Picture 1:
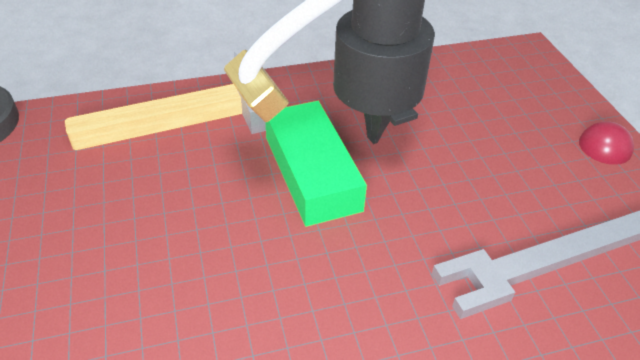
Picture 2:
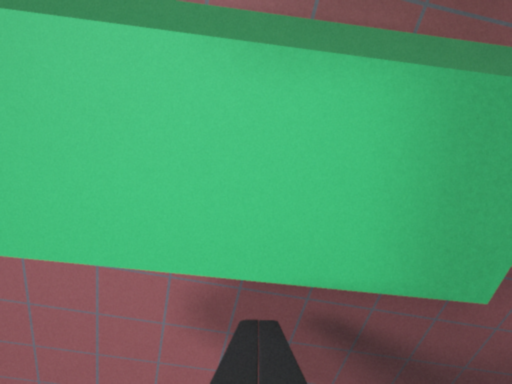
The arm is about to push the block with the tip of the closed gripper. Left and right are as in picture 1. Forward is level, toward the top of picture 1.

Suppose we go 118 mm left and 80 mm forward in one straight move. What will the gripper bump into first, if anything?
The block
